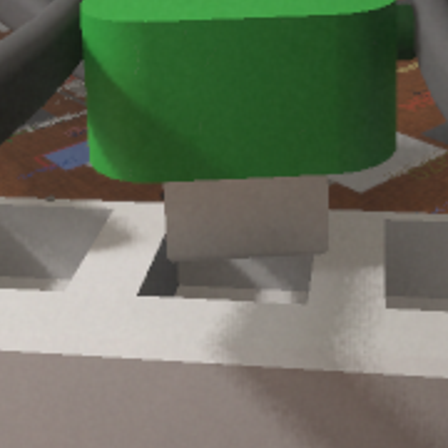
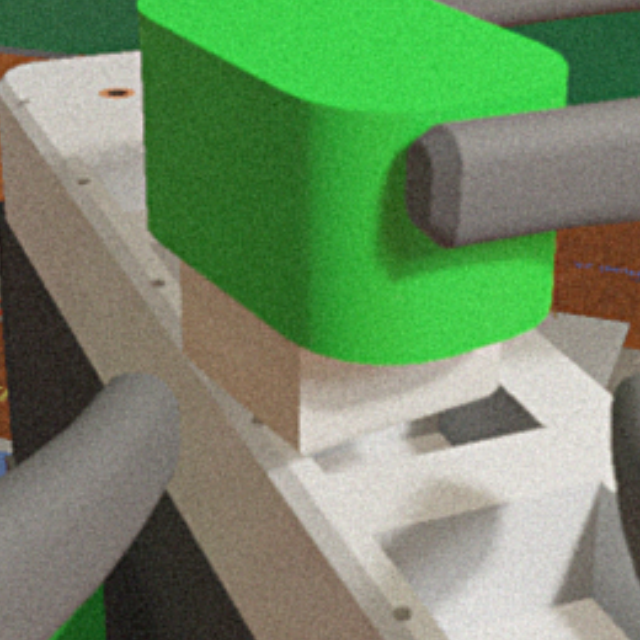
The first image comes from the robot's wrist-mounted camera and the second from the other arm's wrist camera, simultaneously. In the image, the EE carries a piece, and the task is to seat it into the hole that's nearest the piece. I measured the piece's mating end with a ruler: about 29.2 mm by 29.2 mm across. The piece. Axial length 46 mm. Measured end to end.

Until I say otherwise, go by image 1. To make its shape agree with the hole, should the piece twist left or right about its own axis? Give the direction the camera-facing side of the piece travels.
Left
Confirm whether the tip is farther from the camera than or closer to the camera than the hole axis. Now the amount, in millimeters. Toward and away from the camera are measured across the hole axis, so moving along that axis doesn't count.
Farther, 6.4 mm
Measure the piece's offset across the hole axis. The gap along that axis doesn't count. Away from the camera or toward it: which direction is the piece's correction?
Toward the camera.
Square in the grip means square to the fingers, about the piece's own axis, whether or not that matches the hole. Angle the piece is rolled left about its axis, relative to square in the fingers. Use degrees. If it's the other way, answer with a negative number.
-6
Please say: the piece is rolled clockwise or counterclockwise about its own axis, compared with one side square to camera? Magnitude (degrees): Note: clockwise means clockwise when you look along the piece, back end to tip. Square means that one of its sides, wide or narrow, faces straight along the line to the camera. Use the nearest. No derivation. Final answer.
Counterclockwise, 1°
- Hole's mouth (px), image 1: (234, 253)
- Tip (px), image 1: (246, 219)
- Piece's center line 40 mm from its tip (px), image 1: (239, 23)
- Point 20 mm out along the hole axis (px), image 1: (231, 154)
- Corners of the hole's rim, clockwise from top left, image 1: (175, 211), (319, 216), (307, 304), (136, 295)
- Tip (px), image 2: (338, 378)
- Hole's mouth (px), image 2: (389, 395)
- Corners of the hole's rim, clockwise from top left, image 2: (240, 364), (443, 327), (547, 427), (325, 475)
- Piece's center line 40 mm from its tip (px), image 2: (341, 79)
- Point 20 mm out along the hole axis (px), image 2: (393, 254)
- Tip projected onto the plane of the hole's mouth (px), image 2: (337, 400)
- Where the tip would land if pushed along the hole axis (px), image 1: (246, 235)
